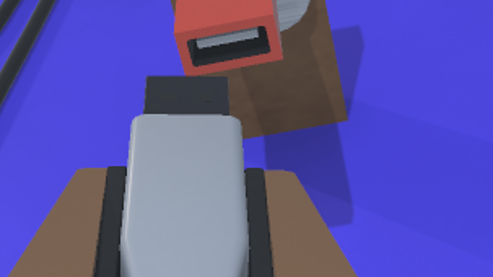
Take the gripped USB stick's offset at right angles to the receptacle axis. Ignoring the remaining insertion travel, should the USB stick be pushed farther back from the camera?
No.
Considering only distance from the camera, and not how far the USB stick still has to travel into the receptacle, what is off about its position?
It is too far from the camera
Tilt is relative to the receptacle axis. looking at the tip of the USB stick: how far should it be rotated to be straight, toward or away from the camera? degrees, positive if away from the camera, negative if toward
+2°
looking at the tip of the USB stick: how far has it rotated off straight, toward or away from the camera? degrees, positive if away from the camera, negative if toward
-2°
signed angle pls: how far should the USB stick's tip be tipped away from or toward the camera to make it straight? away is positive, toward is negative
+2°
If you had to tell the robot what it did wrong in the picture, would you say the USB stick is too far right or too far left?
I'd say it's too far left.
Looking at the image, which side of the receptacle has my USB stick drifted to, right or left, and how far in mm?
Left, 6.2 mm
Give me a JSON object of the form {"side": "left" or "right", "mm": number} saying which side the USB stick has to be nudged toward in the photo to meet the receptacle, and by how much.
{"side": "right", "mm": 6.2}
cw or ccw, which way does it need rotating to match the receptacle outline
ccw
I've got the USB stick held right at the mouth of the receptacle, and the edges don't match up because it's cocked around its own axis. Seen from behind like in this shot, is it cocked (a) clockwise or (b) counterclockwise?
a
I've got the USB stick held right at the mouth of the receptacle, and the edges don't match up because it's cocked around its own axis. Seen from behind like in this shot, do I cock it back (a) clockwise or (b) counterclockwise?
b
